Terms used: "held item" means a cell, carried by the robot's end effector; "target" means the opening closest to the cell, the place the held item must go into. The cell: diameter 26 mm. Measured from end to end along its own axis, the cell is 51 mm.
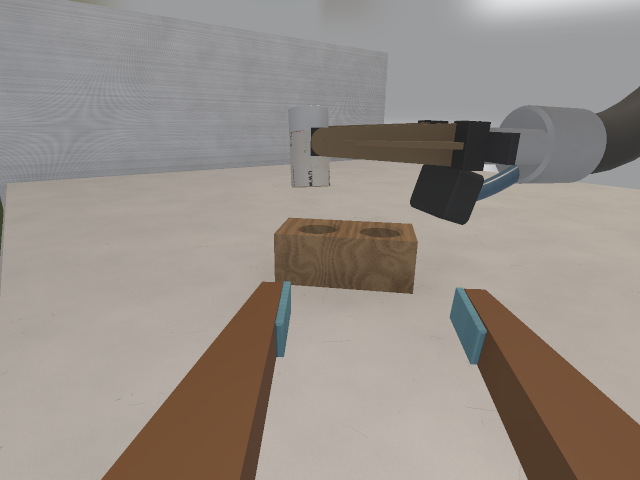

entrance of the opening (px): (317, 227)
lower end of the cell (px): (310, 186)
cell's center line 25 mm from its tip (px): (309, 148)
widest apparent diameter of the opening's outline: 39 px
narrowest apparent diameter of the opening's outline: 11 px
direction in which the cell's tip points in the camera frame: [0.03, 0.99, 0.13]
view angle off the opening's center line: 74°
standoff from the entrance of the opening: 26.0 mm
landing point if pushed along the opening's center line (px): (310, 224)
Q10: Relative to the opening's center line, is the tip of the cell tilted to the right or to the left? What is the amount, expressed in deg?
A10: 3° right
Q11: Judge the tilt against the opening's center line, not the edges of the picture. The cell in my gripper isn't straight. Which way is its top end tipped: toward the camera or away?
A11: Away from the camera.
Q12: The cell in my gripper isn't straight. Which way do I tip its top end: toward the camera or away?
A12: Toward the camera.
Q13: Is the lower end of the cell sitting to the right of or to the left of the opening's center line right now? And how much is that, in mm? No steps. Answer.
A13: 4.7 mm left
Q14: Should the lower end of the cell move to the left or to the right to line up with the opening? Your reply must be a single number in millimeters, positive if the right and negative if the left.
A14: 4.7
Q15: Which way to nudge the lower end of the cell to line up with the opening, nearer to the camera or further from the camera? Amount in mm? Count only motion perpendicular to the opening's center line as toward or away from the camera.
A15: Unclear from this view: probably between 12.0 mm nearer and 1.0 mm nearer. I'd look again from closer, or from another side.
